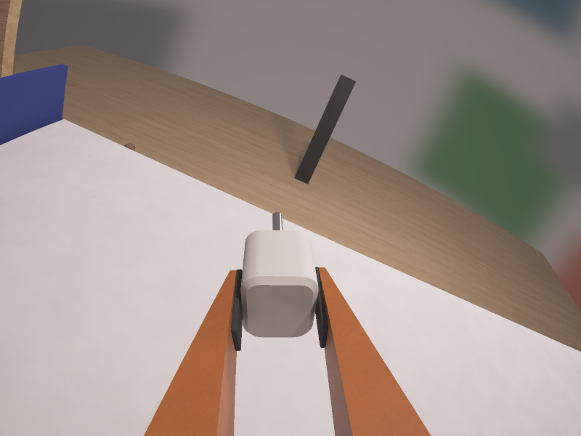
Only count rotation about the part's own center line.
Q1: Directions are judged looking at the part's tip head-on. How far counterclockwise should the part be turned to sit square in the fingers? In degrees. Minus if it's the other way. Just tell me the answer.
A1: -3
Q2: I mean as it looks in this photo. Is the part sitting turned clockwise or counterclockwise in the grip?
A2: Clockwise
